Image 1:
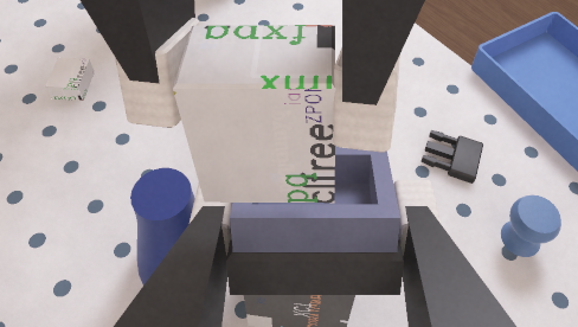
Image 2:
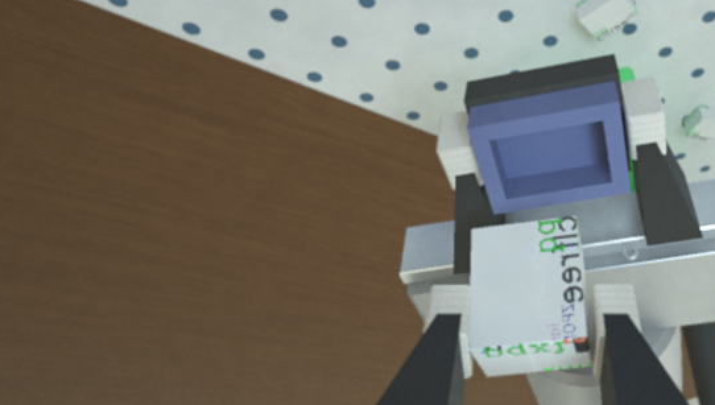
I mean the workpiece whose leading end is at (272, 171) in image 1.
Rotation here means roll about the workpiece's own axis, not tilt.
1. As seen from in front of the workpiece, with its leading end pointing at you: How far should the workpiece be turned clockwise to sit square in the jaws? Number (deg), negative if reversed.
-10
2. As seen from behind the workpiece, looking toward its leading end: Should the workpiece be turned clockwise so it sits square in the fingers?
yes
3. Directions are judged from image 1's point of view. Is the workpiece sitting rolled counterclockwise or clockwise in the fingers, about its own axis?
counterclockwise
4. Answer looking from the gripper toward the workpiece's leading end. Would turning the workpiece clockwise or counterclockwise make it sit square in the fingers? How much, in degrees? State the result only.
clockwise, 10°
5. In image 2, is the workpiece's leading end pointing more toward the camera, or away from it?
away
